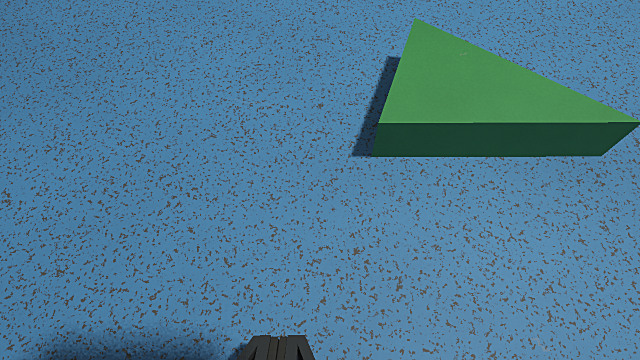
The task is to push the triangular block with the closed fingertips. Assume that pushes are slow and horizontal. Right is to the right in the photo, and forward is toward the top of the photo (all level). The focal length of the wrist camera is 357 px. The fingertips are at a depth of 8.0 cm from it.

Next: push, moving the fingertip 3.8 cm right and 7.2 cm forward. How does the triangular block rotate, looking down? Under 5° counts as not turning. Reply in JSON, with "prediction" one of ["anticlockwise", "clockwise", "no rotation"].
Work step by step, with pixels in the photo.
The push goes from (279, 341) to (410, 99).
In the photo, it goes mostly up.
The center of mass is at (464, 102). Projected to the push's height, it's at (467, 95).
The push's line passes left of the center of mass.
Pushing up, left of the center of mass, turns it clockwise.
Answer: {"prediction": "clockwise"}

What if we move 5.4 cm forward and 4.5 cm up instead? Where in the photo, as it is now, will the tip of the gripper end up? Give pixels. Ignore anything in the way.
(269, 8)
